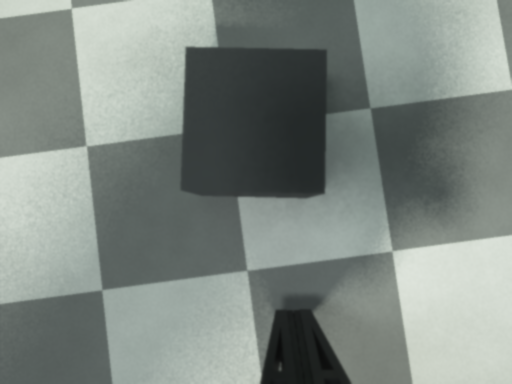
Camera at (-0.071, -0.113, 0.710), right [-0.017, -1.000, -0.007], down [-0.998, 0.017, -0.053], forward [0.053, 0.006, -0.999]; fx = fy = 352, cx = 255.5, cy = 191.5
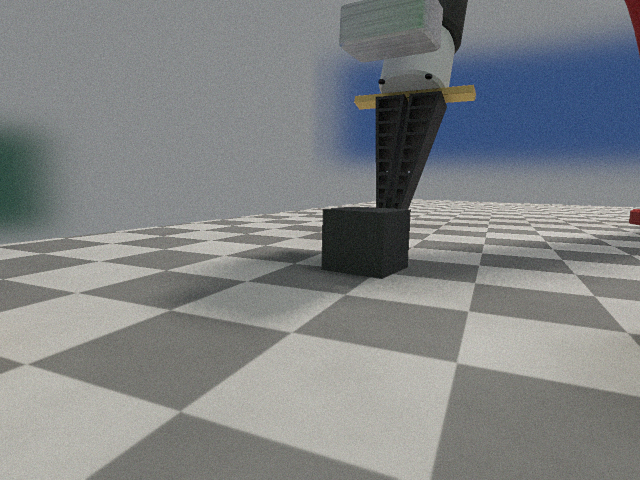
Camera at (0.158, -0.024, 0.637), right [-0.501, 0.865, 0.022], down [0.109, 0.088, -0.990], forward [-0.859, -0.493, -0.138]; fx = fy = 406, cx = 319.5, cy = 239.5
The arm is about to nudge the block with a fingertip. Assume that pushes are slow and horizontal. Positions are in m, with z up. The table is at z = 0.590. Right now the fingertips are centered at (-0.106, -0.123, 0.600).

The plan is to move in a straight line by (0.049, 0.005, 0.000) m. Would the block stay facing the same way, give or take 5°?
No

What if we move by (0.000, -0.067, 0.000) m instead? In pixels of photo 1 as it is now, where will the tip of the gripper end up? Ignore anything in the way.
(510, 322)
